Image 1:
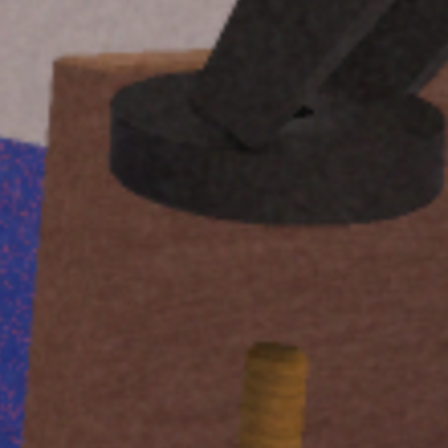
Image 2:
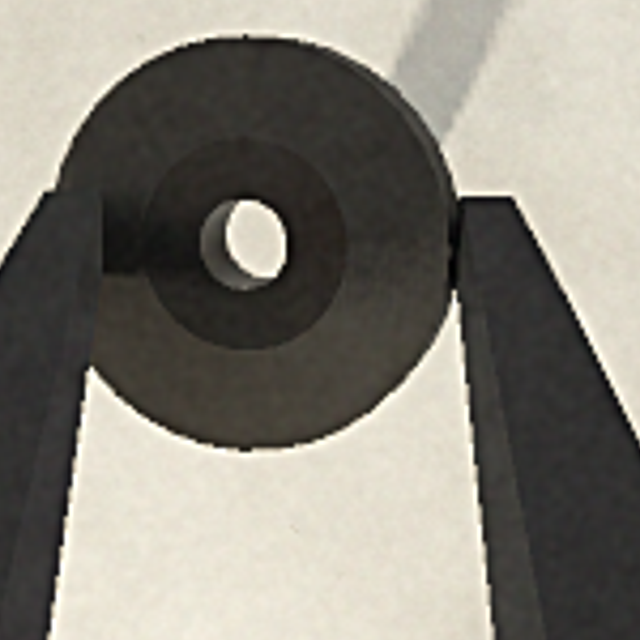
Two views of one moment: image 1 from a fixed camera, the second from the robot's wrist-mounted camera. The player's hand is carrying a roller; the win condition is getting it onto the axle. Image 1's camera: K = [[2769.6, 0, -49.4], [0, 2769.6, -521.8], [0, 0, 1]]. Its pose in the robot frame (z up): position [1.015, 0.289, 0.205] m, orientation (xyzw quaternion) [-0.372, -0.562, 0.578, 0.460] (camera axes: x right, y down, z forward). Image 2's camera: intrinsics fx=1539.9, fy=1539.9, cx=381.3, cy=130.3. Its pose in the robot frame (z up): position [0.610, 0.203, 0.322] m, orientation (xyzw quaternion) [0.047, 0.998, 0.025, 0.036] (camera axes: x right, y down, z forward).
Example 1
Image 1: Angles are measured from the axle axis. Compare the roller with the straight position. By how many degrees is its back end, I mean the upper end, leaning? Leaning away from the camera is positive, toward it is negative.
-8°
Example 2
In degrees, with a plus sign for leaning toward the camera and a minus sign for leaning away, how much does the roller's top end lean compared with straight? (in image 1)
+8°
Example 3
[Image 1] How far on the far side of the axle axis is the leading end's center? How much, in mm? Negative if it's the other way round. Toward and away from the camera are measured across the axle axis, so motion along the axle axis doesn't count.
-5.5
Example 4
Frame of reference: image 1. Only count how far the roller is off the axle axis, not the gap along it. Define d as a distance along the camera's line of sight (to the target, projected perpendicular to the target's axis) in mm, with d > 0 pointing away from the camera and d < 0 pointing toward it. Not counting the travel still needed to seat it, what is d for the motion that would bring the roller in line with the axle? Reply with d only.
5.5
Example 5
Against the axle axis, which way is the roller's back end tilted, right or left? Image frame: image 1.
left
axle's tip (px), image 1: (276, 347)
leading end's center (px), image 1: (275, 177)
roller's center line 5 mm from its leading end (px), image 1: (276, 140)
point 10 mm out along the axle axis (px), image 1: (282, 272)
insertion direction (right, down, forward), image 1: [-0.09, 0.99, -0.09]
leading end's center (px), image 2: (267, 235)
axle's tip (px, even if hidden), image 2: (338, 216)
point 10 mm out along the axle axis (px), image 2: (330, 225)
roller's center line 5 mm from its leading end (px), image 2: (254, 240)
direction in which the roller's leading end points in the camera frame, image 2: [0.21, -0.04, 0.98]
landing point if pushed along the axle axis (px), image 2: (293, 213)
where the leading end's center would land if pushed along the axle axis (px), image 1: (261, 354)
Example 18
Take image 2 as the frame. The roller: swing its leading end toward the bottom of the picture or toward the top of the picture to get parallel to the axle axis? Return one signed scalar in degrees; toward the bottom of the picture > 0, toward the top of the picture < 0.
0
